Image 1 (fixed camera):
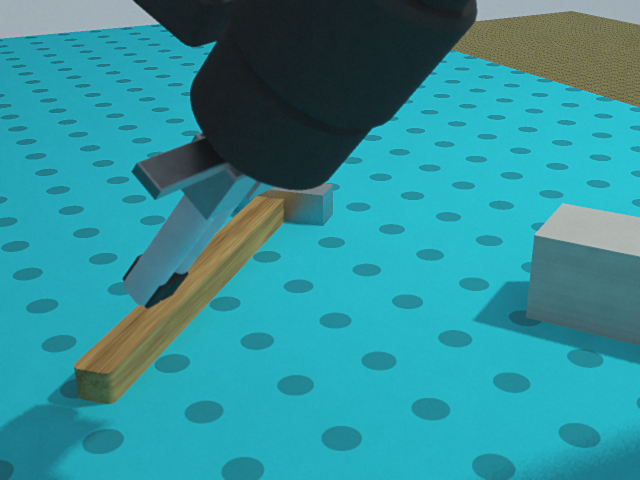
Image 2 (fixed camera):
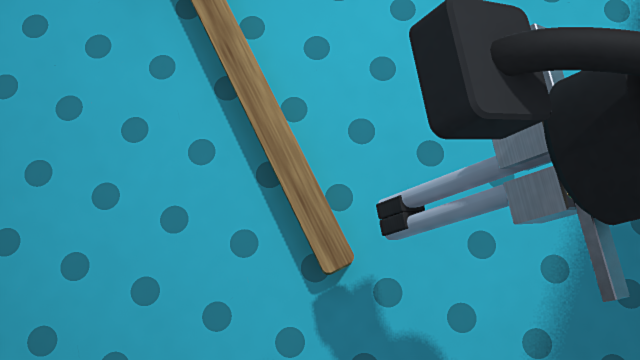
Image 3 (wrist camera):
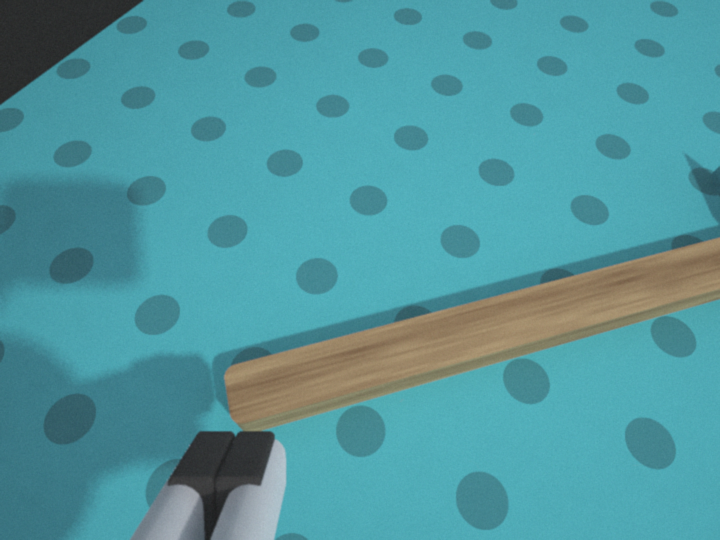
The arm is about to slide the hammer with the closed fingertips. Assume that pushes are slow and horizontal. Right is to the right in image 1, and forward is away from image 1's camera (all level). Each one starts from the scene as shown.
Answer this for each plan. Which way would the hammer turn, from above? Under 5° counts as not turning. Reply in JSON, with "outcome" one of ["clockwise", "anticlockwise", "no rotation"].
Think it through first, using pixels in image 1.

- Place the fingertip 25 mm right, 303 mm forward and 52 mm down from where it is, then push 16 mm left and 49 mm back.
Center of mass: [270, 209]
Path: [251, 174] to [225, 196]
Looking along the push, its line passes 41 mm right of the center of mass.
Pushing on the right turns it counterclockwise.
Answer: {"outcome": "anticlockwise"}

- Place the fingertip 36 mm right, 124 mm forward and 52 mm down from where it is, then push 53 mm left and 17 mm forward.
Center of mass: [270, 209]
Path: [247, 269] to [168, 258]
Looking along the push, its line passes 105 mm left of the center of mass.
Pushing on the left turns it clockwise.
Answer: {"outcome": "clockwise"}

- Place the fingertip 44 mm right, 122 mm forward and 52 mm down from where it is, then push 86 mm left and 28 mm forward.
Center of mass: [270, 209]
Path: [260, 270] to [132, 252]
Looking along the push, its line passes 105 mm left of the center of mass.
Pushing on the left turns it clockwise.
Answer: {"outcome": "clockwise"}

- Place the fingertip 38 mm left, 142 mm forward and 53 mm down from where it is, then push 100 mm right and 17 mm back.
Center of mass: [270, 209]
Path: [136, 260] to [289, 270]
Looking along the push, its line passes 103 mm right of the center of mass.
Pushing on the right turns it counterclockwise.
Answer: {"outcome": "anticlockwise"}

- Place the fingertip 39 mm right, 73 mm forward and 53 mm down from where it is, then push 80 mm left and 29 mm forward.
Center of mass: [270, 209]
Path: [247, 309] to [119, 288]
Looking along the push, its line passes 151 mm left of the center of mass.
Pushing on the left turns it clockwise.
Answer: {"outcome": "clockwise"}

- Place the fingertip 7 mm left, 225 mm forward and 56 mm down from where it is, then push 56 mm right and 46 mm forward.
Center of mass: [270, 209]
Path: [200, 215] to [278, 192]
Looking along the push, its line passes 27 mm left of the center of mass.
Pushing on the left turns it clockwise.
Answer: {"outcome": "clockwise"}
